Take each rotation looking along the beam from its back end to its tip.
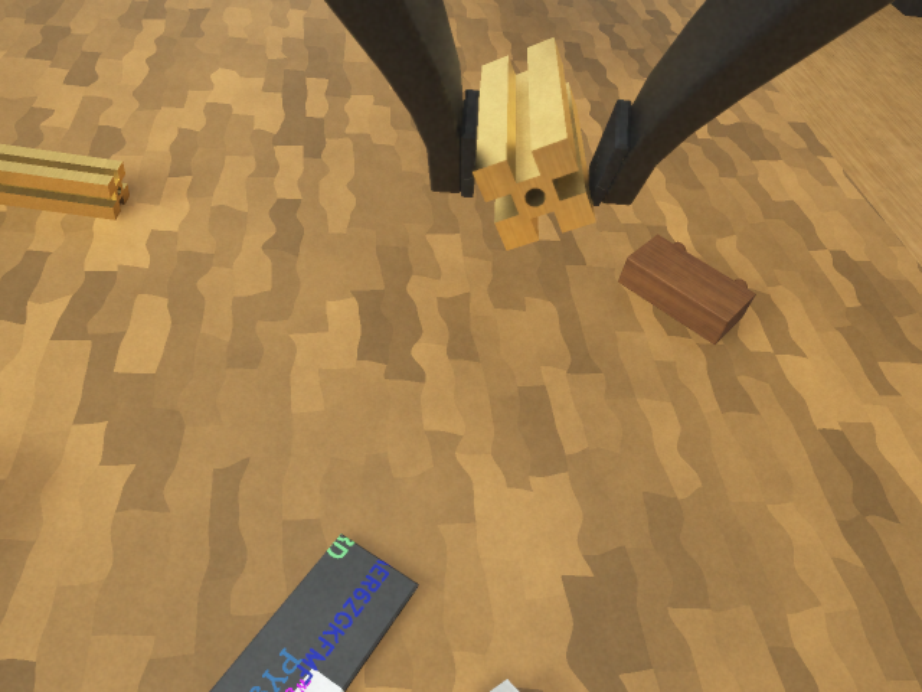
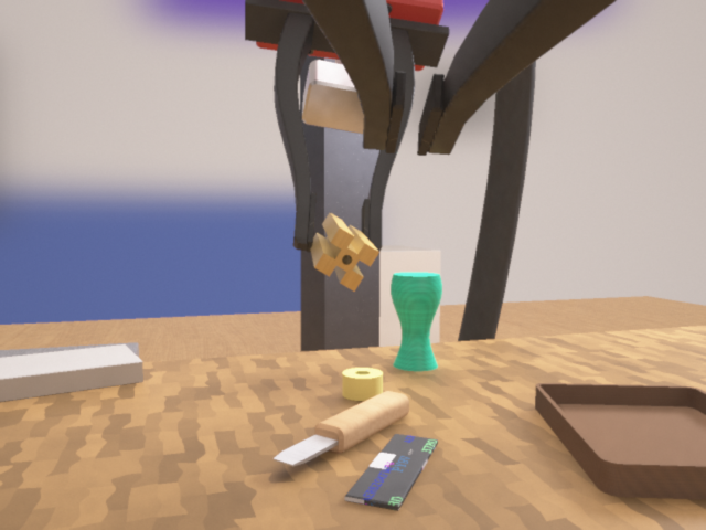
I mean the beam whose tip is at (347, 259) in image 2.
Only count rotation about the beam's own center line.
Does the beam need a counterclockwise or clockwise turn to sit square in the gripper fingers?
clockwise
